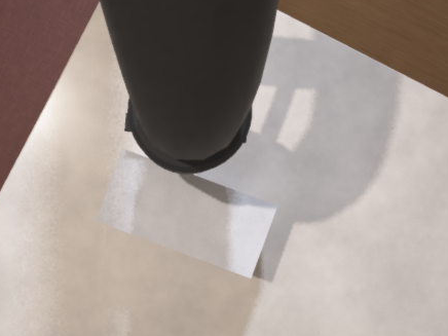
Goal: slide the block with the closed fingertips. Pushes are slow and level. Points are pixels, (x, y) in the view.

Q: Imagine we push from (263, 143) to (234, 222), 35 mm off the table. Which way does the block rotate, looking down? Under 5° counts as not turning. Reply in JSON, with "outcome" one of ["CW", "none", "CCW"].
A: {"outcome": "CW"}

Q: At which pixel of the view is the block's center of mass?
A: (185, 210)

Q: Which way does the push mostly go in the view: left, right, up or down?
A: down
